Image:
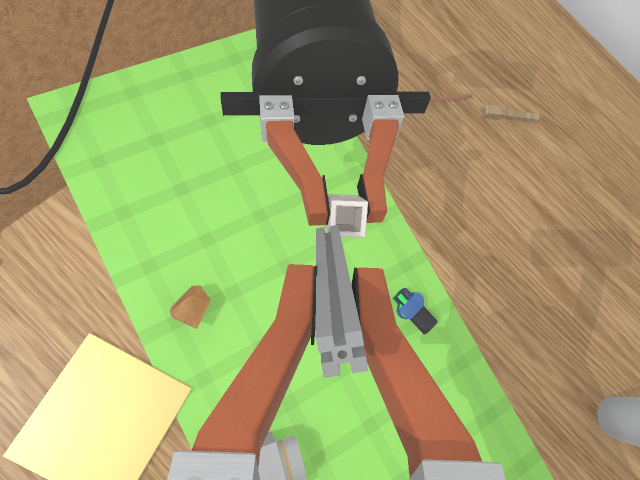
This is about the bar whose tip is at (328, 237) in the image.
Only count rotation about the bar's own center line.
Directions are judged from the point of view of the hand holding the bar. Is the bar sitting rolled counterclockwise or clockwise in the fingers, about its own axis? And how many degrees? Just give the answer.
Counterclockwise, 13.4 degrees
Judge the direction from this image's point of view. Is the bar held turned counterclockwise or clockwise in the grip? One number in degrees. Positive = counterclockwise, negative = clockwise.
+13.4
